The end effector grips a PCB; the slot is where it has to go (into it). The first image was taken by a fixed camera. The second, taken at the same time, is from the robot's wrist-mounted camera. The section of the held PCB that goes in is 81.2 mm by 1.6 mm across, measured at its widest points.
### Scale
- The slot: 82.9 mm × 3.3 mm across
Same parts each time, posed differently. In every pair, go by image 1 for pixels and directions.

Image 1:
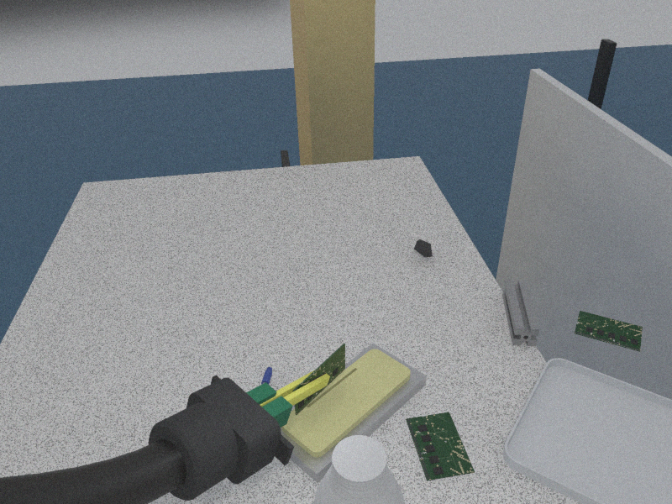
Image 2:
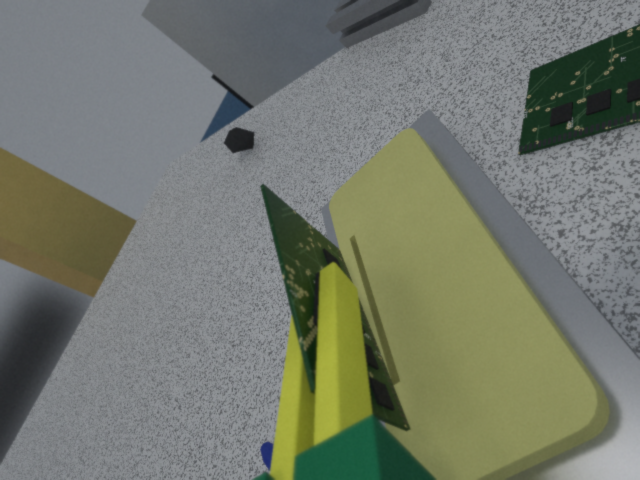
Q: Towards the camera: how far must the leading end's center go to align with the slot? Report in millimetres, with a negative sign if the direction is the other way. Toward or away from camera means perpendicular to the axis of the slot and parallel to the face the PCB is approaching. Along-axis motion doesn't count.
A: -13.1
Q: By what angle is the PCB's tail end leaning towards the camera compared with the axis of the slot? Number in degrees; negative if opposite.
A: 12.1
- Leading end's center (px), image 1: (321, 391)
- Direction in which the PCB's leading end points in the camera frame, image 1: [0.01, 0.70, 0.72]
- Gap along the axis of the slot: 8.2 mm

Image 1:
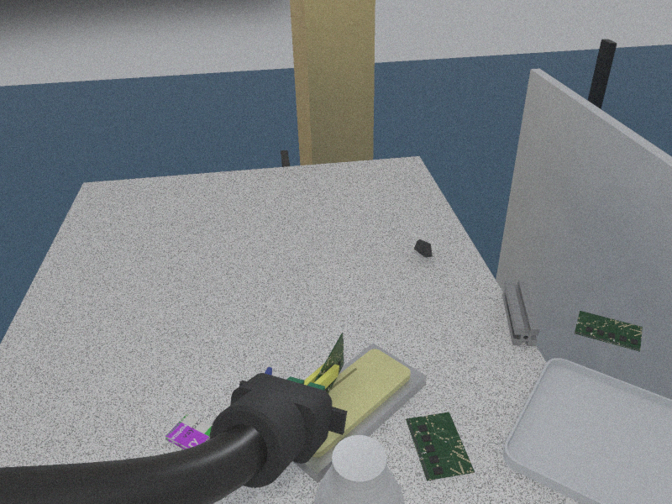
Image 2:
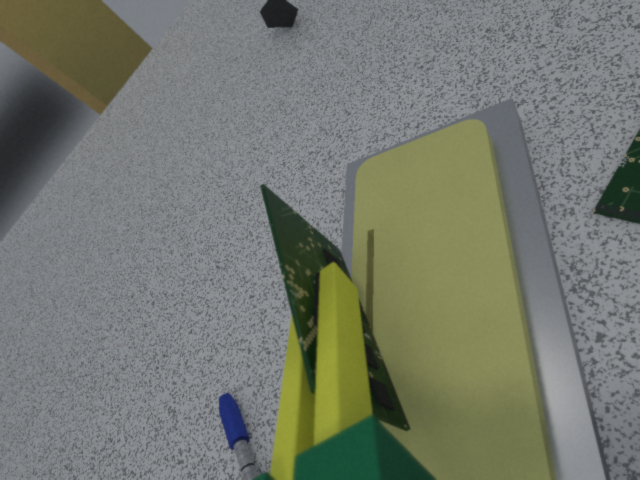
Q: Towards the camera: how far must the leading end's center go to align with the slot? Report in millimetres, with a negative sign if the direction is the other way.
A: -2.4
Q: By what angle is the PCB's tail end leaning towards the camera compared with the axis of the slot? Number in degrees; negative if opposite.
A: 0.0
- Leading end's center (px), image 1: (330, 387)
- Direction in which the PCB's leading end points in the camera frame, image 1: [0.02, 0.83, 0.56]
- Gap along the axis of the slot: 1.4 mm

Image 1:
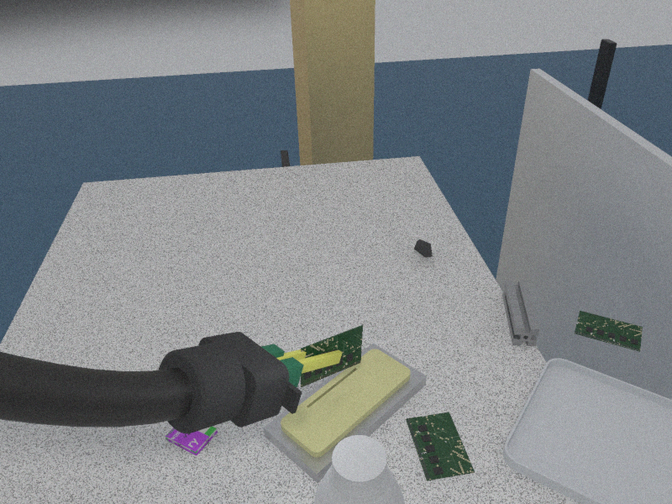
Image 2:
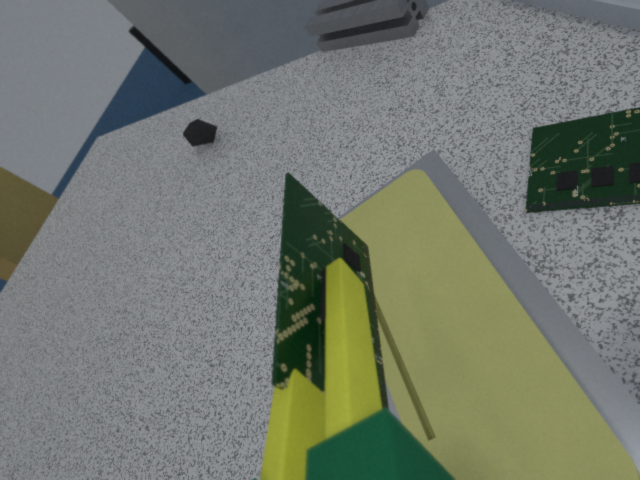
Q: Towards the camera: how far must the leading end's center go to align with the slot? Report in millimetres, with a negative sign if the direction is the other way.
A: -10.6
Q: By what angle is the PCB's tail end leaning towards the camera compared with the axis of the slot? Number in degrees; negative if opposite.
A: -6.7
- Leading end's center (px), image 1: (331, 374)
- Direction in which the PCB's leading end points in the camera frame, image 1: [-0.03, 0.89, 0.45]
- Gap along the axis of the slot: 31.9 mm

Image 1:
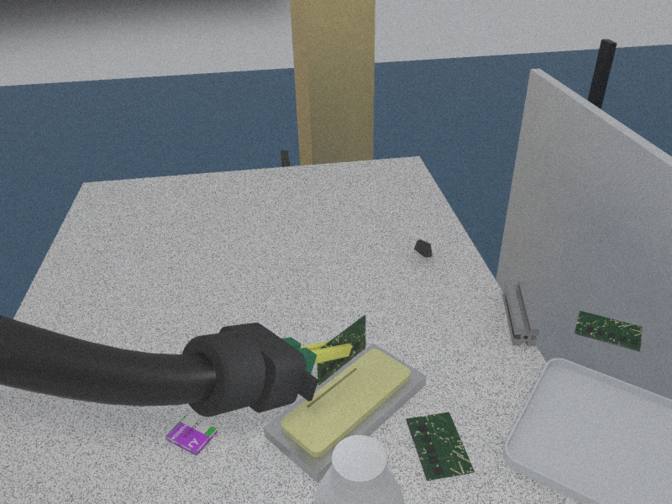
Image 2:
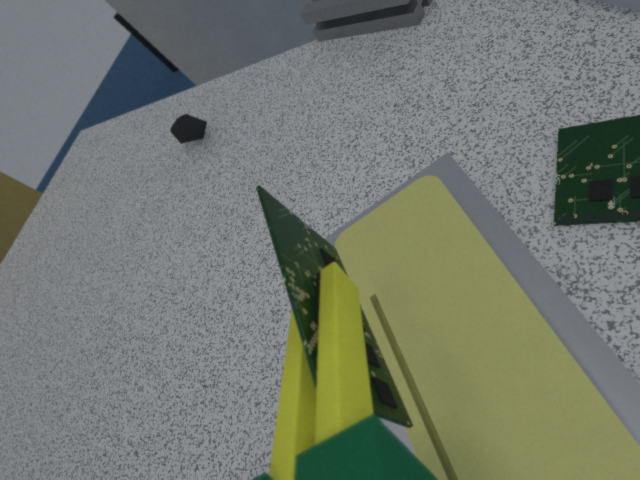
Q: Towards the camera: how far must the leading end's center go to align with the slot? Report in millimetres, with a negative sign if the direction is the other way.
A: 12.2
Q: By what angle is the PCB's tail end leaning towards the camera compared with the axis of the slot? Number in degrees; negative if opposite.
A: 0.0
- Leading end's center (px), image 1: (342, 365)
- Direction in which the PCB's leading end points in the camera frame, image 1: [0.02, 0.83, 0.56]
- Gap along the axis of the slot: 22.0 mm

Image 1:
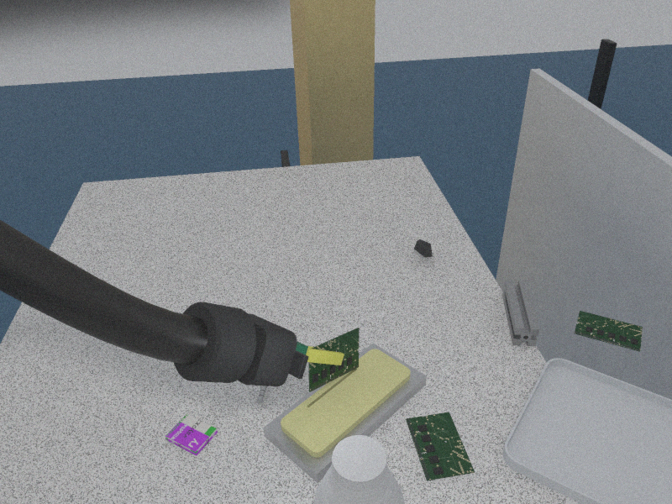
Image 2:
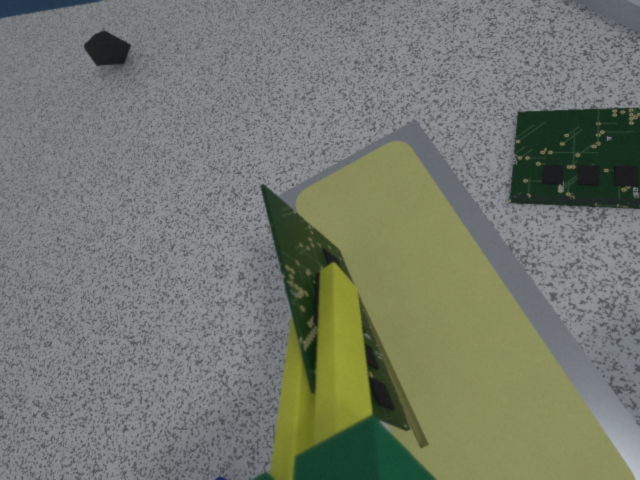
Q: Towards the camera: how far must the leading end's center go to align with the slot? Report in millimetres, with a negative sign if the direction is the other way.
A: 1.5
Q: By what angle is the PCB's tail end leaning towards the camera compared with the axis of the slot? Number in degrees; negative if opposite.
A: -17.0
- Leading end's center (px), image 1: (334, 379)
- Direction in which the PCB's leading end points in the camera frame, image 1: [0.01, 0.96, 0.29]
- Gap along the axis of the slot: 11.6 mm
